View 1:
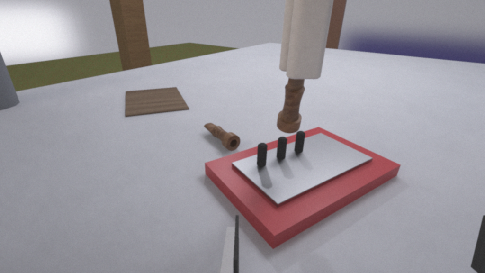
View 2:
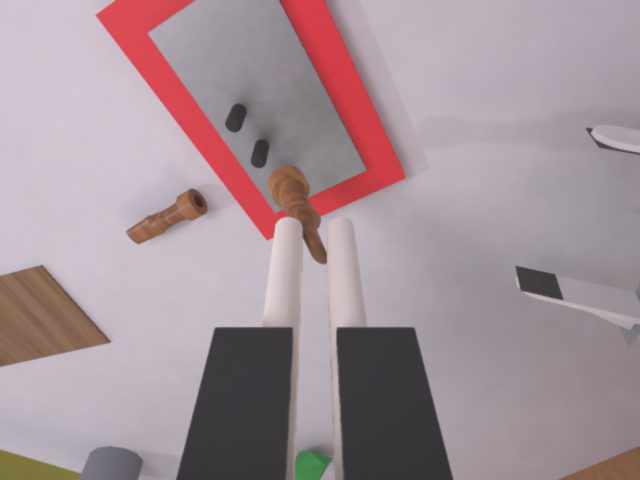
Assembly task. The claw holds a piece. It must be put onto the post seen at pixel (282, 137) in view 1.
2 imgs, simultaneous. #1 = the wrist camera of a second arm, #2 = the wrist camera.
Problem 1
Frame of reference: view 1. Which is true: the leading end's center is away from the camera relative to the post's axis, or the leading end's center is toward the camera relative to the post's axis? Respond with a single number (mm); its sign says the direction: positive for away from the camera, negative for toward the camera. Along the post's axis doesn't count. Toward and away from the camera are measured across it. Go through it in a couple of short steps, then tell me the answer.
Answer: View 1: leading end at (288, 125), post at (282, 137)
View 2: leading end at (286, 182), post at (258, 162)
Let g be the gap along the axis, d the offset away from view 1's camera, and s the offset to the right in view 1
s ≈ 3.1 mm
In view 1 it looks 9.5 mm out along the axis: 0.89 g + 0.45 d = 9.5
In view 2 it looks 15.0 mm across the axis (right is positive): -1.0 d - 0.01 s = 15.0
Solving: g = 18.3 mm, d = -15.0 mm
Final answer: -15.0

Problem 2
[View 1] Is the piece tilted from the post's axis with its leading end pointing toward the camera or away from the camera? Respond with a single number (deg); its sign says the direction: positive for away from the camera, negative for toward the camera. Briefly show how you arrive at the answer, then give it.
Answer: If it were straight, the piece would be seen about 66° from end-on
It's seen about 51° from end-on
Its rear end leans 66 - 51 = 15° toward the camera, so its leading end points away from the camera
Final answer: 15

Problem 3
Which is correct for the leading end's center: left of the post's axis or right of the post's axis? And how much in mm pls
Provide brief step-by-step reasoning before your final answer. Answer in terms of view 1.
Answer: Leading end at (288, 125), post at (282, 137)
Gap along the axis ≈ 18.2 mm
Pushed straight on, it lands at (285, 146)
Its miss has a component of 3.8 px right
Scale that way ≈ 1.21 px/mm
Offset = 3.8 / 1.21 = 3.1 mm
Final answer: 3.1 mm right
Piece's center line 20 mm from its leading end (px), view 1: (291, 104)
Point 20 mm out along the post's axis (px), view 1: (285, 116)
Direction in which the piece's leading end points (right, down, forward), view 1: [-0.02, 0.73, 0.68]
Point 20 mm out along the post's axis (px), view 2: (253, 181)
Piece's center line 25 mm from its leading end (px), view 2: (299, 210)
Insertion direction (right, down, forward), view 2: [0.00, -0.59, 0.81]
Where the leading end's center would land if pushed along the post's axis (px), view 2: (288, 164)

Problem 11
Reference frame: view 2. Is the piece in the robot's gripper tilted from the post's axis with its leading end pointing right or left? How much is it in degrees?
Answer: 16° left

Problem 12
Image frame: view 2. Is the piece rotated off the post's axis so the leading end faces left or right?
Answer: Left
